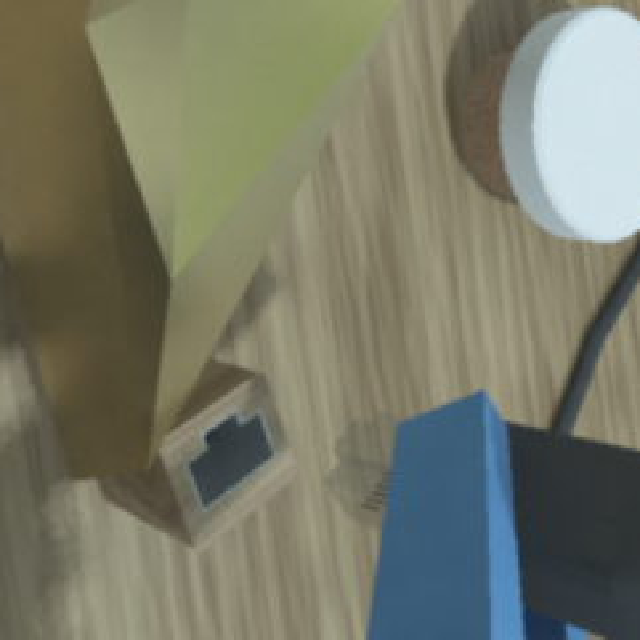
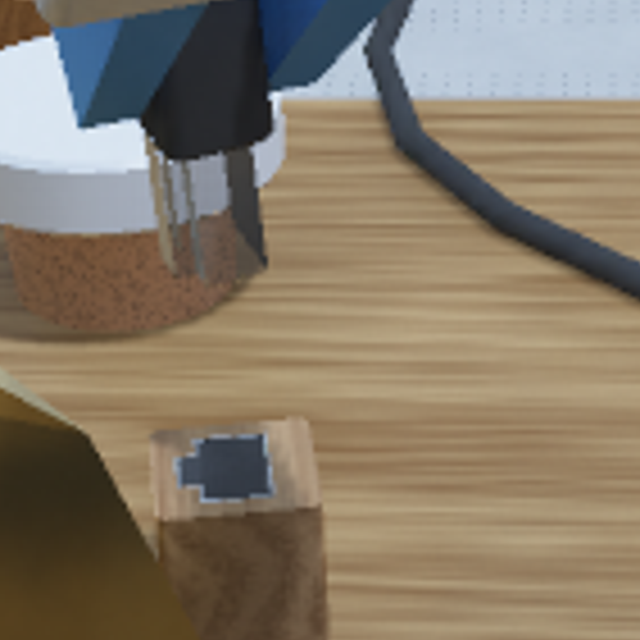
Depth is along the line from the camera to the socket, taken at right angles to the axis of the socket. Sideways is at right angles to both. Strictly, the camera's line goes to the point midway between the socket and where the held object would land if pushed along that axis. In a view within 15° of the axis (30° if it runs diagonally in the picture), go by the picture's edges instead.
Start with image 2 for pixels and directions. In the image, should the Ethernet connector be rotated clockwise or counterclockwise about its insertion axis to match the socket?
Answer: clockwise

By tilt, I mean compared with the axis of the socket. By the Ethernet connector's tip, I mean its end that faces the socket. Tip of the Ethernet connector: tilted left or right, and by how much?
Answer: Right by 4°

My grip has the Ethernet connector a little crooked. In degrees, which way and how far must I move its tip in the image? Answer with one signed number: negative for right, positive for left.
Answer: 4°

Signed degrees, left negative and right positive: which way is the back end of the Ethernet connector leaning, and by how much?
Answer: -4°

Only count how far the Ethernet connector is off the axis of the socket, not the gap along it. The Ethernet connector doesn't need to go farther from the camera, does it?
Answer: No, it doesn't.

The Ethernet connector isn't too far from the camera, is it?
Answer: Yes, it is.

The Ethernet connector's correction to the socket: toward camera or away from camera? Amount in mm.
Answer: Toward camera, 7.3 mm.
